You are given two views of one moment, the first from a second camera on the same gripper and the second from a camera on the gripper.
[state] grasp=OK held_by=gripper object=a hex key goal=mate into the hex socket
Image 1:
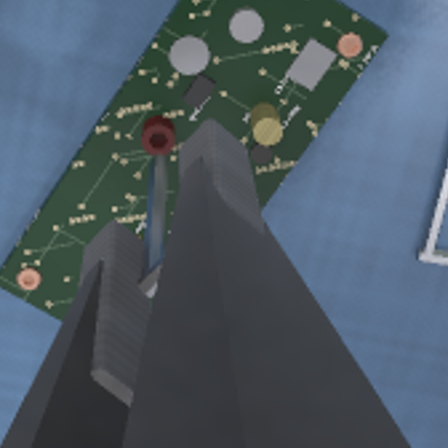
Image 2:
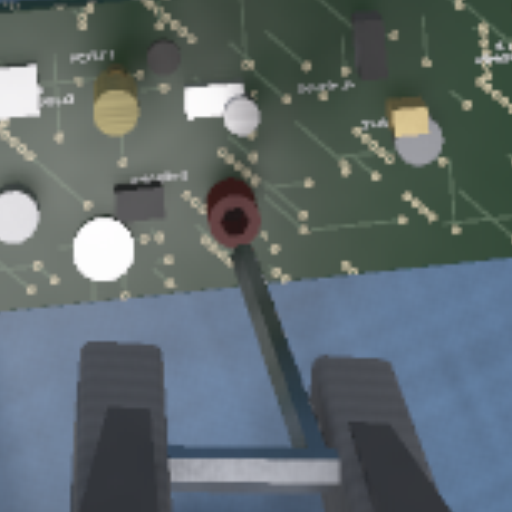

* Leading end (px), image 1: [158, 160]
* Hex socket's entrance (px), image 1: [158, 140]
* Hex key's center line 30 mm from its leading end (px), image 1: [153, 252]
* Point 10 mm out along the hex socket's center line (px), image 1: [158, 163]
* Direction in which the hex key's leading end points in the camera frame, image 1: [0.01, -0.31, 0.95]
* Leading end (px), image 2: [243, 256]
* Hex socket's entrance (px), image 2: [234, 221]
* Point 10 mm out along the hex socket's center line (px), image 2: [244, 263]
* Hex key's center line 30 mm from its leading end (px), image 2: [298, 415]
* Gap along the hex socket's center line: 8.7 mm
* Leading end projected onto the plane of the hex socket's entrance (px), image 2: [234, 220]
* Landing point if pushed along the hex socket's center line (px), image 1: [159, 141]
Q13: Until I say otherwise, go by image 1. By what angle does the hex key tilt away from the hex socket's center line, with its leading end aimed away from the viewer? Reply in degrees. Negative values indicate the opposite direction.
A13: -3
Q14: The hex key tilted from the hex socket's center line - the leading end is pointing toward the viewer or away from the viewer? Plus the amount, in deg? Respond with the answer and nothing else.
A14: Toward, 3°
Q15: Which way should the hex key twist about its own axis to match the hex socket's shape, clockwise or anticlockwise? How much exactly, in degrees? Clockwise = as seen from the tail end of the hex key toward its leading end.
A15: Can't tell exactly from this view: somewhere between 17° clockwise and 14° anticlockwise. A closer look or another angle would help.
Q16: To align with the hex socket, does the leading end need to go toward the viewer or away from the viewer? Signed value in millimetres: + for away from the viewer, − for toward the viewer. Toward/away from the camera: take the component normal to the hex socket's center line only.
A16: -0.1
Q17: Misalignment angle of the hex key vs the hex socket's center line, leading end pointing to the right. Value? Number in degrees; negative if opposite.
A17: 1
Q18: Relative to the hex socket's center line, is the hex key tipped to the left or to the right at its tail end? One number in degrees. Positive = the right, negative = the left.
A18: -1
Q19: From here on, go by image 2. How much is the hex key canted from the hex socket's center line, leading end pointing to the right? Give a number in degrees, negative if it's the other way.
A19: -3
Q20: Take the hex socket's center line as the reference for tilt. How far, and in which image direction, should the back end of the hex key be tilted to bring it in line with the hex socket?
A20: 3° to the left
